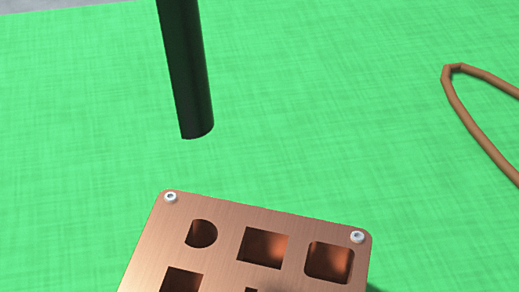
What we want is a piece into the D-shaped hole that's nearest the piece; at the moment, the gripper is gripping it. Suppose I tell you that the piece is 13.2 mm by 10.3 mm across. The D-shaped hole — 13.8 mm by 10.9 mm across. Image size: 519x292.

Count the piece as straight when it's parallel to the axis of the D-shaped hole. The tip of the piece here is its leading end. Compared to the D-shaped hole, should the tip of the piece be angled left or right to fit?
Left.

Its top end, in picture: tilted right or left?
left

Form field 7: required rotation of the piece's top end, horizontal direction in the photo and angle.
Right, 7°

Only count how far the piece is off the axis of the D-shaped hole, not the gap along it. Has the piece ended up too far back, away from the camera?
No

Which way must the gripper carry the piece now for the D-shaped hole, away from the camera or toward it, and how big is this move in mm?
Away from the camera, 6.7 mm.

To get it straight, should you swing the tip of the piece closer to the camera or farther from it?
farther

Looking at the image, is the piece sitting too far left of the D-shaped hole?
Yes

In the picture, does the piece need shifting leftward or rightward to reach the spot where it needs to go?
It needs shifting rightward.

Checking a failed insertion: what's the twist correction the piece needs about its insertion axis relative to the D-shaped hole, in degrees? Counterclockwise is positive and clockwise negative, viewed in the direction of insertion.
-24°

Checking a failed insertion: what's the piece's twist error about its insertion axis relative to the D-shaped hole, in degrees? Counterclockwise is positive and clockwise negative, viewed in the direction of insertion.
24°
